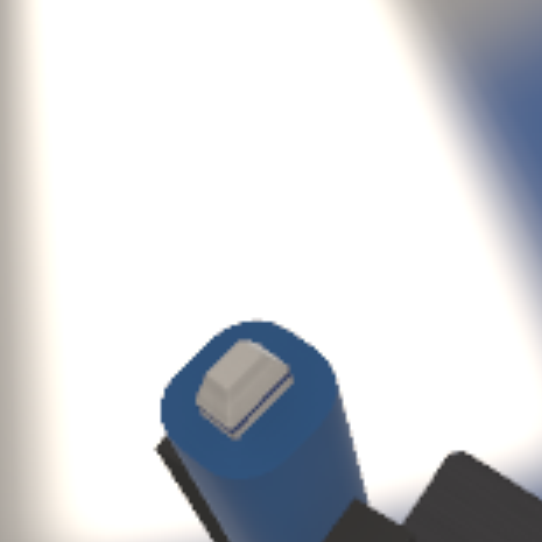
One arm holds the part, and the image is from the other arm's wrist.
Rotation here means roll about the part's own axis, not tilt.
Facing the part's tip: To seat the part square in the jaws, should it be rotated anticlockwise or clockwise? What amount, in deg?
anticlockwise, 7.8°

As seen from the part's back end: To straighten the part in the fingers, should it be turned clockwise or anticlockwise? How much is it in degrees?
clockwise, 7.8°

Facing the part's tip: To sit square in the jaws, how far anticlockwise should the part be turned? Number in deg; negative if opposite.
7.8
